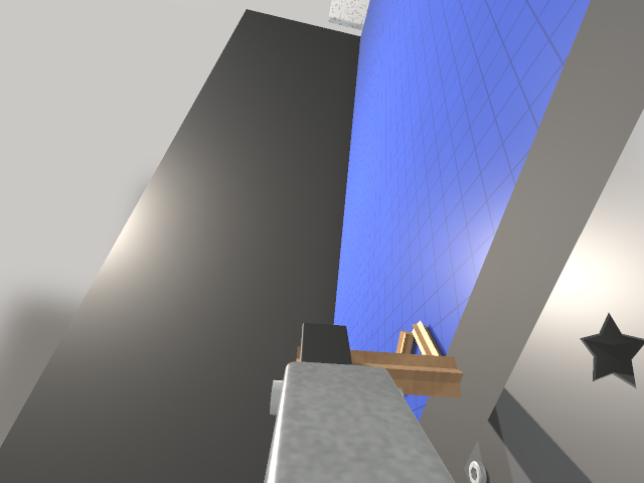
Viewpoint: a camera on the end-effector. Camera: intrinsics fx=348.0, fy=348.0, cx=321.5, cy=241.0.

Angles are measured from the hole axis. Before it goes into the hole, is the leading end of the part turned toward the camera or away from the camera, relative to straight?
toward
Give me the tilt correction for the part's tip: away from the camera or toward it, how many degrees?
Away from the camera, 4°
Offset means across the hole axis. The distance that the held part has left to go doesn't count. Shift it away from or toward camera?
Toward
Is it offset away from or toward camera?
Away
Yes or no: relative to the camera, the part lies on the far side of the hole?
Yes
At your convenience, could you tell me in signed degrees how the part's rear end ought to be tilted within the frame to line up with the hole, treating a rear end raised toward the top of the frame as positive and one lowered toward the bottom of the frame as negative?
+6°
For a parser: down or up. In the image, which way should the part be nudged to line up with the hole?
up
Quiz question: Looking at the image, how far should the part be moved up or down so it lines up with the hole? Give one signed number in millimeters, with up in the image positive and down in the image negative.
+10 mm
